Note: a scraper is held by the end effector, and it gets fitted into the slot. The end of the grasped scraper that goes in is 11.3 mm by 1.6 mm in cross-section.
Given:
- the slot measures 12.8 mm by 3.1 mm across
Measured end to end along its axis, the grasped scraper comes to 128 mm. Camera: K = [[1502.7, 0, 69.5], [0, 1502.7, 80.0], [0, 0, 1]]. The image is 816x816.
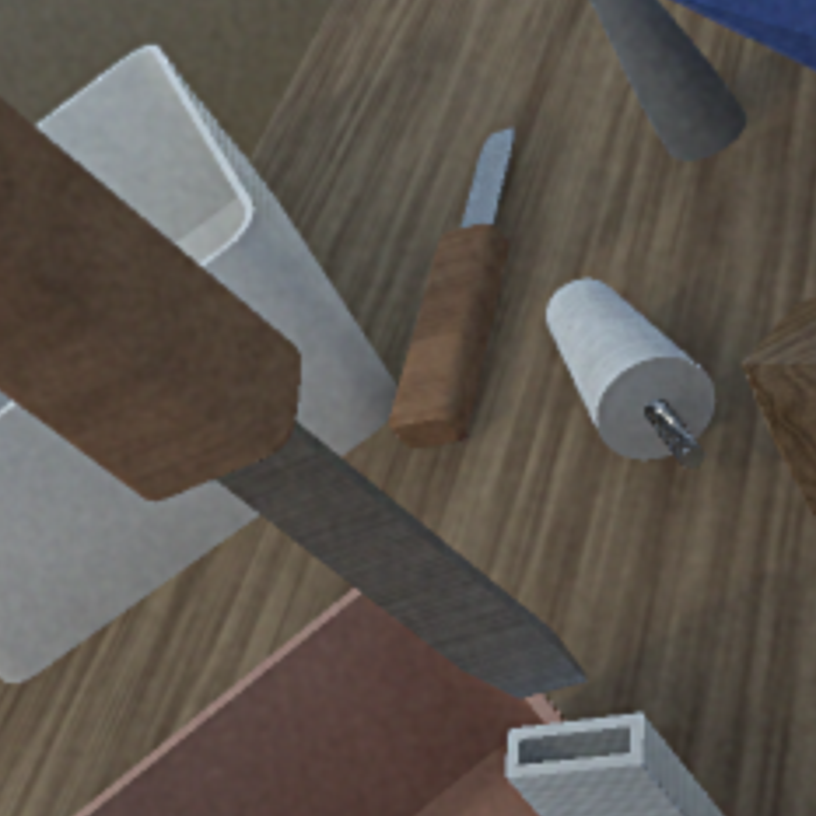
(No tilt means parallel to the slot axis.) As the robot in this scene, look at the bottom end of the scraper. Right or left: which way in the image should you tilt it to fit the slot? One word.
left
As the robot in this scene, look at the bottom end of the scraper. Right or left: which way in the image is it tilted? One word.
right
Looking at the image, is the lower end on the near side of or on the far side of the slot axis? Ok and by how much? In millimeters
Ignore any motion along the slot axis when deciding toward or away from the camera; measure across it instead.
far side, 2.7 mm
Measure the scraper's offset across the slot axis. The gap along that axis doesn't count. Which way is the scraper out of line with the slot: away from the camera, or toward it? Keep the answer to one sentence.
It is out of line away from the camera.
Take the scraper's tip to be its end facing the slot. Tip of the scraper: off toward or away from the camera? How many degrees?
Away, 2°
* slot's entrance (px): (573, 745)
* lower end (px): (552, 686)
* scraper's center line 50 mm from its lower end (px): (240, 439)
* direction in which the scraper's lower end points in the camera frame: [0.71, 0.61, 0.35]
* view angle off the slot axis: 42°
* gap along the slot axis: 5.1 mm
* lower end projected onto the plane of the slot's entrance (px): (576, 715)
